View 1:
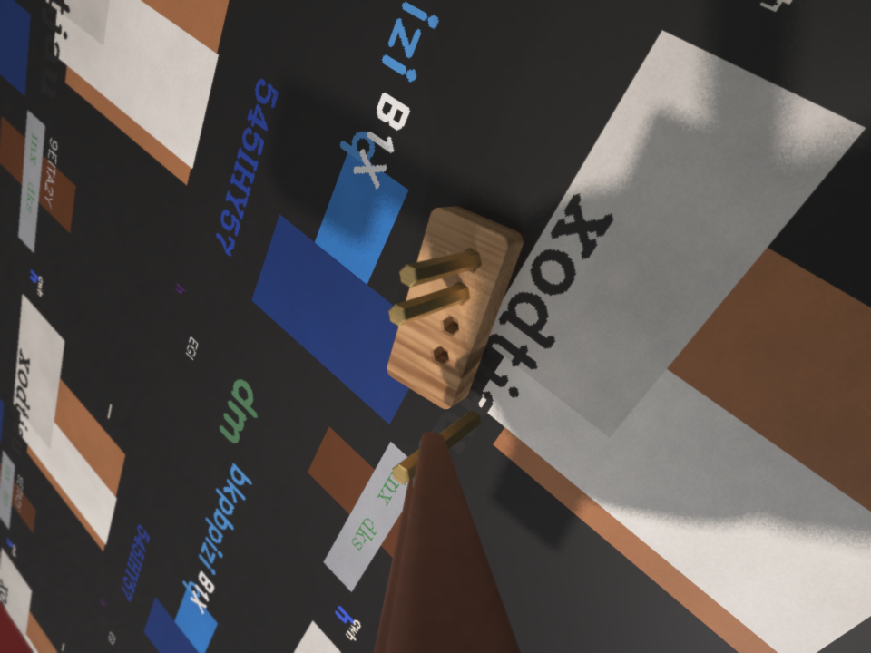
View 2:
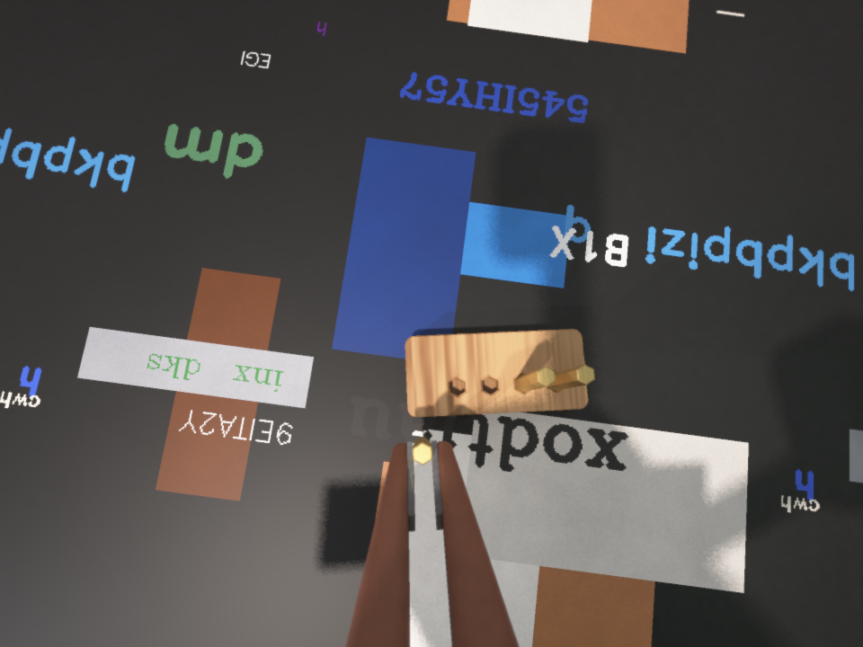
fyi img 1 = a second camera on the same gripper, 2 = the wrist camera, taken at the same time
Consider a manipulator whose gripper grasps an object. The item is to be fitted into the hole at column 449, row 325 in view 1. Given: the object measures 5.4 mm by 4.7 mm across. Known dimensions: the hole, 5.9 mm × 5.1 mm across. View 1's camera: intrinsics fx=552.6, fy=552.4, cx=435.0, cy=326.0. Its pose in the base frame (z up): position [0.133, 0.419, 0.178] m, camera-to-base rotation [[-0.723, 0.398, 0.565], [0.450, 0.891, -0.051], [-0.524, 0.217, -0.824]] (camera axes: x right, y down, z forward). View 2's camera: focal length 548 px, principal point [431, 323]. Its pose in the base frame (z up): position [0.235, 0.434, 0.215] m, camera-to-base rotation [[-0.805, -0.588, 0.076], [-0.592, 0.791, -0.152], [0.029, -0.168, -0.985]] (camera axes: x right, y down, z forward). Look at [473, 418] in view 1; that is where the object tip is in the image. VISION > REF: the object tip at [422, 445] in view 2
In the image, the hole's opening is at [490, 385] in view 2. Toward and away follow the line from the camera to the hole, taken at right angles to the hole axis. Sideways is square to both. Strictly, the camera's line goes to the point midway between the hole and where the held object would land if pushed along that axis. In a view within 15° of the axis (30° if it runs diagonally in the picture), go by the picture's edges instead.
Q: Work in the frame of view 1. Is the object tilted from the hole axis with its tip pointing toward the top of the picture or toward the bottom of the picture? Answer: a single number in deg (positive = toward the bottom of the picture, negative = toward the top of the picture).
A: -0.3
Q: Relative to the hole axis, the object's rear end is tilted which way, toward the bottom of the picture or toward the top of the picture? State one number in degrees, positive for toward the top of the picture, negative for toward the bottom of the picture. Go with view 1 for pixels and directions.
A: -0.3
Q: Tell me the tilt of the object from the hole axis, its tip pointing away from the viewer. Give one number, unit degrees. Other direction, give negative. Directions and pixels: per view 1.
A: -0.5
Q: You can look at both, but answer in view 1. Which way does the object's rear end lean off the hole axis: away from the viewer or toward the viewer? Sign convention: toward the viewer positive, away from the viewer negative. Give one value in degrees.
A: -0.5
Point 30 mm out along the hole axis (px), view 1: [389, 351]
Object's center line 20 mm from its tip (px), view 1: [438, 445]
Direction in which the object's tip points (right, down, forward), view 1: [0.53, -0.23, 0.82]
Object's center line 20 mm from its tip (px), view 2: [422, 449]
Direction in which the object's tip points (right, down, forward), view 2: [-0.02, 0.17, 0.99]
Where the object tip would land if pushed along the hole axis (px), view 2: [422, 445]
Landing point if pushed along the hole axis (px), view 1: [475, 416]
